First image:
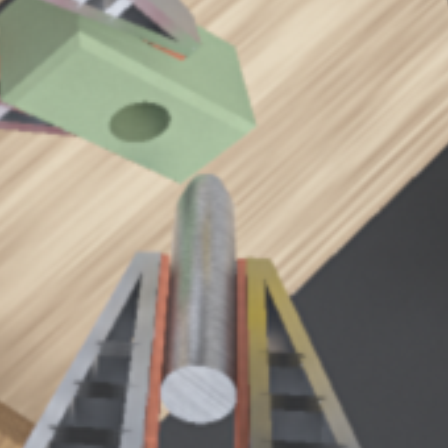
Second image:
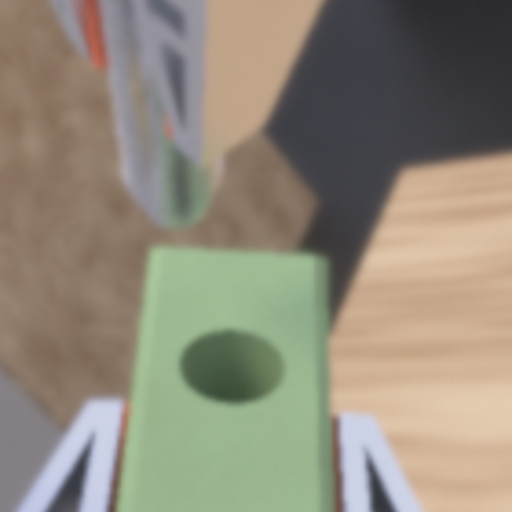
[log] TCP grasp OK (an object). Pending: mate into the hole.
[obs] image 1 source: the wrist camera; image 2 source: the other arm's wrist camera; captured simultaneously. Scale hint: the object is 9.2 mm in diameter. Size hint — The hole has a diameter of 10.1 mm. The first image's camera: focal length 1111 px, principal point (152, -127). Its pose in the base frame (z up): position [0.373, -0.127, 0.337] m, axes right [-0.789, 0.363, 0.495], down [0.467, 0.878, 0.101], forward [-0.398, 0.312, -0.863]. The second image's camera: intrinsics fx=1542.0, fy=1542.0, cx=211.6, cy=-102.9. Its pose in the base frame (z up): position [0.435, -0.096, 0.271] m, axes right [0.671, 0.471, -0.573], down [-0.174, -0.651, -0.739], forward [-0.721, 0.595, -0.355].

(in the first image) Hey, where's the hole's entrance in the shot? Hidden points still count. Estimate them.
(140, 122)
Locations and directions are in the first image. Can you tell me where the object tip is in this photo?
(206, 188)
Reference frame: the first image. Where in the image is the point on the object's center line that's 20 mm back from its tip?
(202, 283)
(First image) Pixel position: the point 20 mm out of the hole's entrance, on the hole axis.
(158, 229)
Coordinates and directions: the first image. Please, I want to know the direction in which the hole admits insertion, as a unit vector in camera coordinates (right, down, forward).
[-0.14, -0.62, 0.77]
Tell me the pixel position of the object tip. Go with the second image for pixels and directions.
(176, 203)
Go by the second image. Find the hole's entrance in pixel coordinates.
(232, 365)
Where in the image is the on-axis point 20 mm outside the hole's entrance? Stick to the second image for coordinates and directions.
(240, 192)
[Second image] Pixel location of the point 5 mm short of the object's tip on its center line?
(173, 172)
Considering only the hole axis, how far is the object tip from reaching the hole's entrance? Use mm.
14.2 mm
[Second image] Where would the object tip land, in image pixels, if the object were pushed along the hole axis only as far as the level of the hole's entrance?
(173, 321)
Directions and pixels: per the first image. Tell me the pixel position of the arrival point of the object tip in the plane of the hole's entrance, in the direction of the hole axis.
(190, 115)
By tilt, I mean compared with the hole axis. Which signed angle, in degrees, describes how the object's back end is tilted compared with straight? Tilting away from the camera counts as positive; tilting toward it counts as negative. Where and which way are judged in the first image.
-18°
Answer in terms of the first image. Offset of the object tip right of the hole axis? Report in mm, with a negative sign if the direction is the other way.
8.2
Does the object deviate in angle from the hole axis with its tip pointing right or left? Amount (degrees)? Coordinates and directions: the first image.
10° right
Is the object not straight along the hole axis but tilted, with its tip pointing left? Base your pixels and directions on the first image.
no
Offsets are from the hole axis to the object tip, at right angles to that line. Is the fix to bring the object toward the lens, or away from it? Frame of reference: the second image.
Toward the lens, 5.9 mm.
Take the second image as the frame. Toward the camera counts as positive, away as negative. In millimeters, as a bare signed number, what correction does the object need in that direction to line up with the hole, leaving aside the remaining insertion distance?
5.9
